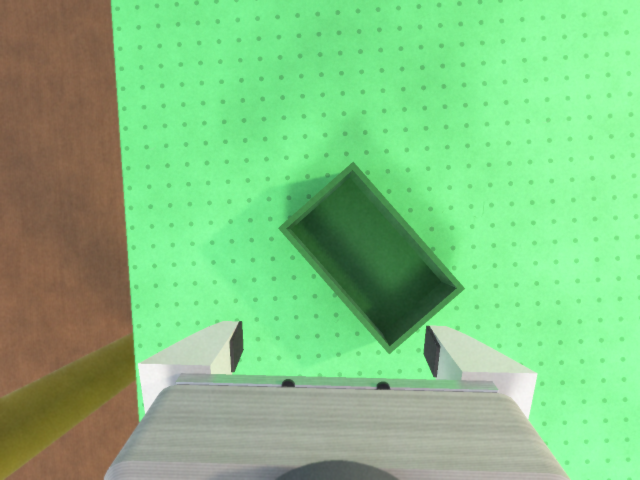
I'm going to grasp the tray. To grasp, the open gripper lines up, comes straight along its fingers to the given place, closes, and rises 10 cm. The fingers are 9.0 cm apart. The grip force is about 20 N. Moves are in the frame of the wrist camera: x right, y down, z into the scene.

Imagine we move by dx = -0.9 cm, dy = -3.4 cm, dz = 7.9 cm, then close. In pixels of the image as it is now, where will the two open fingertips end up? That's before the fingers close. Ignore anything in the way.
(253, 258) and (379, 261)

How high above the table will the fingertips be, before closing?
2.2 cm

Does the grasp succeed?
Yes
